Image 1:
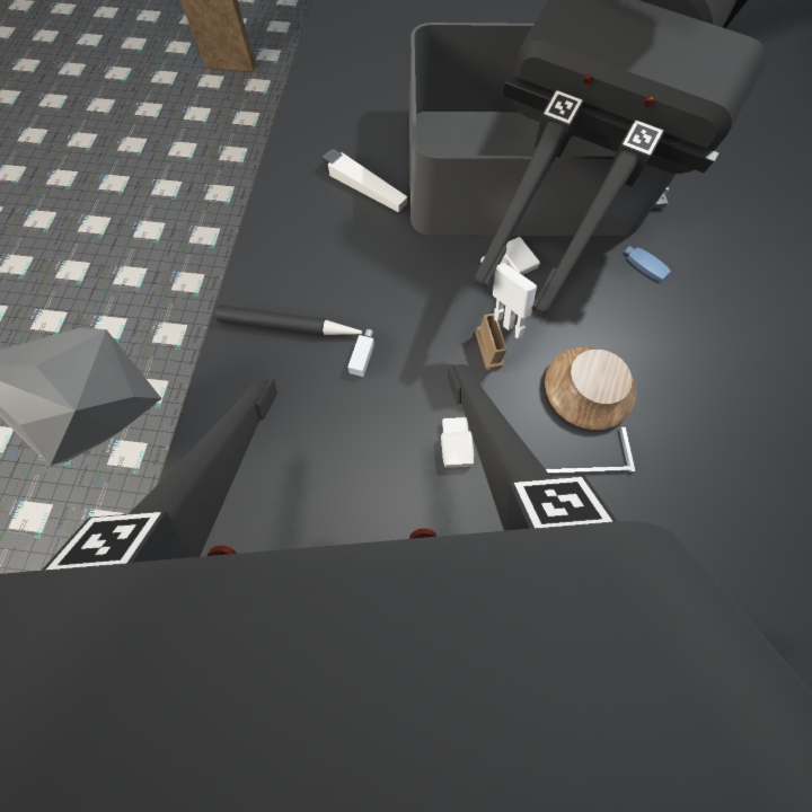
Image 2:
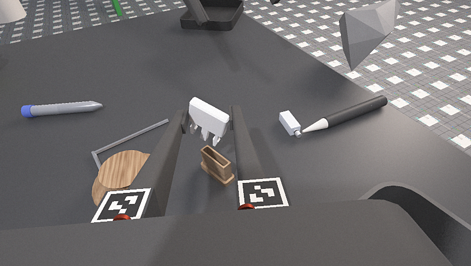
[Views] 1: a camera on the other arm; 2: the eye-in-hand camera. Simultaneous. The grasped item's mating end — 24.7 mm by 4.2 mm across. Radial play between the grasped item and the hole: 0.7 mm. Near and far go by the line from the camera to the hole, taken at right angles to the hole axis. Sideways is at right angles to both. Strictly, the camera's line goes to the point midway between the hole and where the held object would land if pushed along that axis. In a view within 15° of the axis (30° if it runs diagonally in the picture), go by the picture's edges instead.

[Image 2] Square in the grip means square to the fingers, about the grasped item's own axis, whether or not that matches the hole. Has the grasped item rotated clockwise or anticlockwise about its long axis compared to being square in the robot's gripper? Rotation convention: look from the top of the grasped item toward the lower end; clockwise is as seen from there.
clockwise
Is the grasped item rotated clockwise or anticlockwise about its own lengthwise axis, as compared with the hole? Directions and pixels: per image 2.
anticlockwise
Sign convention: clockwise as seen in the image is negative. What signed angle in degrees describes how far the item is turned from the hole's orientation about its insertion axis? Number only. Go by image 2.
19.5
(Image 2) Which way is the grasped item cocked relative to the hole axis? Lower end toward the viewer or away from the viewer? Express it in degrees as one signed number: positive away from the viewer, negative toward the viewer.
+15.5
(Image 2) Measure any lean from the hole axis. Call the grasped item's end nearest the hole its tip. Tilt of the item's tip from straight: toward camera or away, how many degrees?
Away, 15.5°
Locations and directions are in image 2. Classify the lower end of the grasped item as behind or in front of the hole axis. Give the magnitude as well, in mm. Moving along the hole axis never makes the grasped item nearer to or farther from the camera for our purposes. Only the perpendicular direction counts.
behind, 5 mm
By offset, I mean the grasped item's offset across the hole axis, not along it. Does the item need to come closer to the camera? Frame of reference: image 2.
Yes.
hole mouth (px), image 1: [495, 332]
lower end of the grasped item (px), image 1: [508, 327]
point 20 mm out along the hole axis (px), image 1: [502, 315]
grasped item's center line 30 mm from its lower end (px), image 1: [514, 285]
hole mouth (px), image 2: [215, 156]
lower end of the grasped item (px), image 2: [204, 137]
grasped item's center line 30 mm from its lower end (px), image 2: [209, 114]
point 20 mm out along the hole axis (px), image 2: [212, 138]
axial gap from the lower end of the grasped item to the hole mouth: 17 mm
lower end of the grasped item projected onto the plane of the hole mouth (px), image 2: [206, 152]
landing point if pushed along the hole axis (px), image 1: [502, 341]
